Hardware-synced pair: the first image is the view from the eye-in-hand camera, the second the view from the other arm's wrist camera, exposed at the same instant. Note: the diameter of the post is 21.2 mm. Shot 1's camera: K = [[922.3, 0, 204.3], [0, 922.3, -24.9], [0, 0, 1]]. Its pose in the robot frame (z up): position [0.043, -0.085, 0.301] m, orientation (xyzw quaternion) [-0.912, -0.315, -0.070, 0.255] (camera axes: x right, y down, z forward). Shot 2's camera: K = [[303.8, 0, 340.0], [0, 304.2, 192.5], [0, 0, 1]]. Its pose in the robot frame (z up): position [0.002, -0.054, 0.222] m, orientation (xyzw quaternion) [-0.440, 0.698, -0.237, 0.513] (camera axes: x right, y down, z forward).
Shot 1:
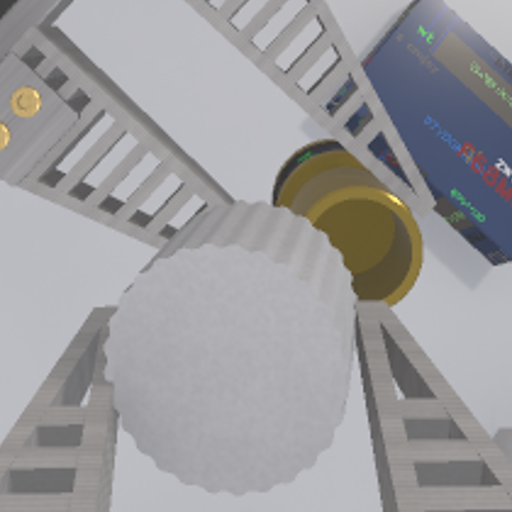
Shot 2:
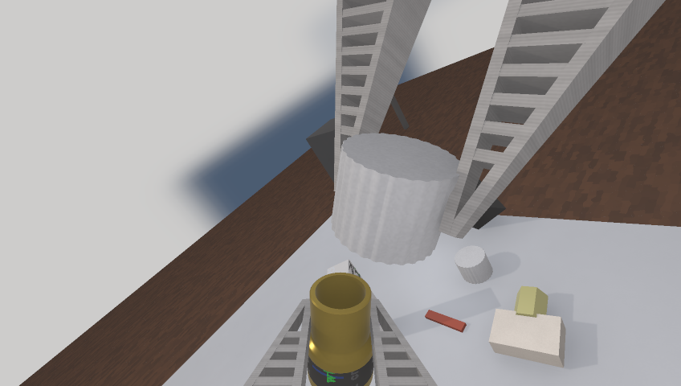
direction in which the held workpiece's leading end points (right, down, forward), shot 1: [0.21, 0.01, 0.98]
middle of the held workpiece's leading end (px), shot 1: [252, 304]
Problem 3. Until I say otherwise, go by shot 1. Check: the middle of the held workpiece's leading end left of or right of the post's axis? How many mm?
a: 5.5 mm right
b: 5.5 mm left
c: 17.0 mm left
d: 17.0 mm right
c
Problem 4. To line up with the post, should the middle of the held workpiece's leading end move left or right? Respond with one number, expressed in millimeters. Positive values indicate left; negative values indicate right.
-17.0
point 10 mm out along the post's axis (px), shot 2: [340, 266]
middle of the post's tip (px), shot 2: [340, 290]
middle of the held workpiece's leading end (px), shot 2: [383, 228]
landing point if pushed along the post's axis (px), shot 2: [377, 323]
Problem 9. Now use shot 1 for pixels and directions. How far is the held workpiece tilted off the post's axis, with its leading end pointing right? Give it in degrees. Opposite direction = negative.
10
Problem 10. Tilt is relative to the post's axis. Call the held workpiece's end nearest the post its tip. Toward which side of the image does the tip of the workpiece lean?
Right
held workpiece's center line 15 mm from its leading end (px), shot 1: [232, 348]
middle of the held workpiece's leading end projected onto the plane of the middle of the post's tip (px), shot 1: [247, 239]
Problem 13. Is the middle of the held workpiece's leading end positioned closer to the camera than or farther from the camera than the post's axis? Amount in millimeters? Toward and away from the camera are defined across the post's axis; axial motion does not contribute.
7.0 mm closer
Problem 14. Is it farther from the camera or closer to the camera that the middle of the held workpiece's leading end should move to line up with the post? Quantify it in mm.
7.0 mm farther
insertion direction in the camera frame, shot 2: [0.00, 0.93, 0.37]
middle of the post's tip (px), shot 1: [359, 251]
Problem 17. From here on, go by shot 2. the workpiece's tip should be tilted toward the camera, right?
yes
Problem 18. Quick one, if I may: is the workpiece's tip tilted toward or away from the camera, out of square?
Away
